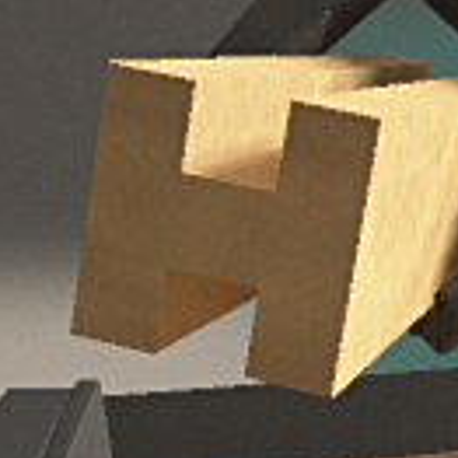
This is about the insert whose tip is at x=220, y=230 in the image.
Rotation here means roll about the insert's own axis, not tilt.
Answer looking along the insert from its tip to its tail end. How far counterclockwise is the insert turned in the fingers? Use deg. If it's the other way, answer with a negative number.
31
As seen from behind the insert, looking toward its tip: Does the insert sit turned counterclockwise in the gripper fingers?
no
